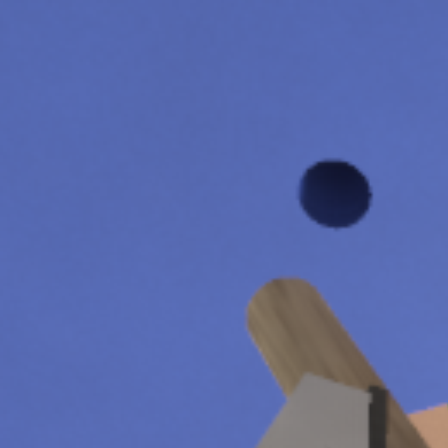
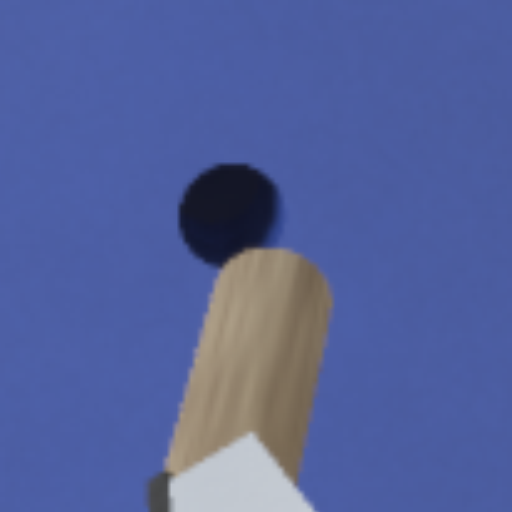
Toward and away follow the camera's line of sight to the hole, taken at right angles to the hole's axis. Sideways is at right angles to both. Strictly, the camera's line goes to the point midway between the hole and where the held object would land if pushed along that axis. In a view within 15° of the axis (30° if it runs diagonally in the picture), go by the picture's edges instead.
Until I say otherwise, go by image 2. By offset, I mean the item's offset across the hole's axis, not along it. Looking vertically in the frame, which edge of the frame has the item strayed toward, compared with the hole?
The bottom edge

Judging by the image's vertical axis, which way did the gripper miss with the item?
Down

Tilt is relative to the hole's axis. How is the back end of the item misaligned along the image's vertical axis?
Tilted down

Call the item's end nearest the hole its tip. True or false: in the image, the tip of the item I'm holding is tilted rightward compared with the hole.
True

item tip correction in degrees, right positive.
-10

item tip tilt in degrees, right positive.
10
